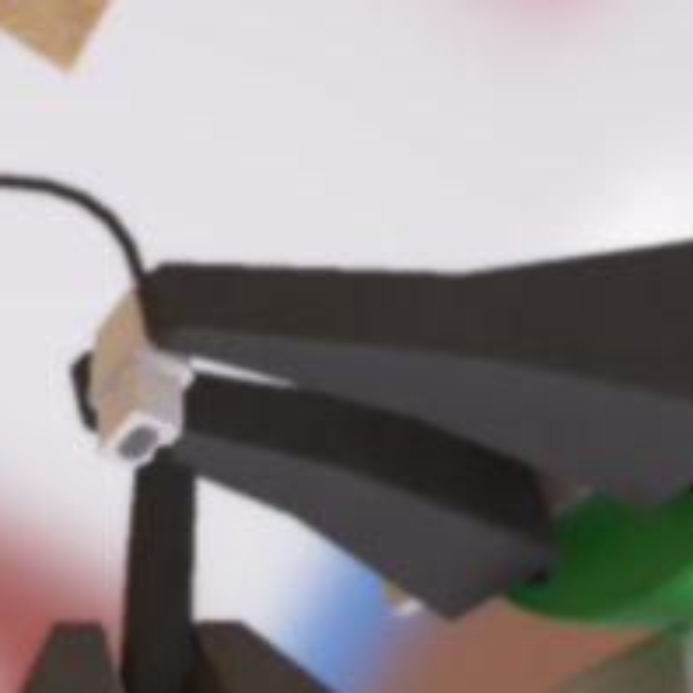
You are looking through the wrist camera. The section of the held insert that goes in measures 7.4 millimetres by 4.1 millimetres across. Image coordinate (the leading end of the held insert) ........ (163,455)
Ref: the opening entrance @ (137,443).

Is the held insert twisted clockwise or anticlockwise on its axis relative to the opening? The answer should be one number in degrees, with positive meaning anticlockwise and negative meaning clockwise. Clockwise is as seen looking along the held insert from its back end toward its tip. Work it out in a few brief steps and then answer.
Across its tip, its midline runs from (153,454) to (172,455)
Matched to the opening, that would run from (155,452) to (171,458)
So it's rolled about 27° anticlockwise
Final answer: +27
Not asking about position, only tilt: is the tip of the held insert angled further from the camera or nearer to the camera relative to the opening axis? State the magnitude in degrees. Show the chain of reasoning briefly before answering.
Tip at (163,455)
20 mm back along its center line: (155,611)
If it were straight, that would be at (158,608)
The difference has a component of 3.3 px further from the camera
At about 5.3 px/mm, that's 3.3 / 5.3 = 0.6 mm
Its back end leans asin(0.6 / 20) = 2° that way, so its tip points nearer to the camera
Final answer: 2° nearer
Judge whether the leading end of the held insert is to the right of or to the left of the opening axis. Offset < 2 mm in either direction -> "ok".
Right
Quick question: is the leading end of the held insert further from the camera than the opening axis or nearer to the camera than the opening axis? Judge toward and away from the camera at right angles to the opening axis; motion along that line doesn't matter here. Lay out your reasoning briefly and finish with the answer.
Tip at (163,455), opening at (137,443)
Gap along the axis ≈ 24.3 mm
Pushed straight in, it lands at (167,295)
Its miss has a component of 146.8 px nearer to the camera
Scale that way ≈ 5.54 px/mm
Offset = 146.8 / 5.54 = 26.5 mm
Final answer: Nearer
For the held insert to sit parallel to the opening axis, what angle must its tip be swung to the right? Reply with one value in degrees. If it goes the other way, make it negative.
-1
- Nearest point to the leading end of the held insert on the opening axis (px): (132,588)
